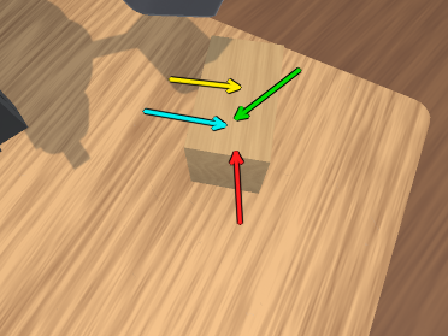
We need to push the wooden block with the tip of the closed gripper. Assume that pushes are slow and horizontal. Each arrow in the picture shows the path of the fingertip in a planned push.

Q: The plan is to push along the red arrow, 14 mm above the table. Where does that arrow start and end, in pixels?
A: From [240, 222] to [235, 152]

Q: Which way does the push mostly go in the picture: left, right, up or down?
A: up

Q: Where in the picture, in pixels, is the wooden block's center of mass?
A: [235, 116]

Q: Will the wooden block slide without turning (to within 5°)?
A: Yes
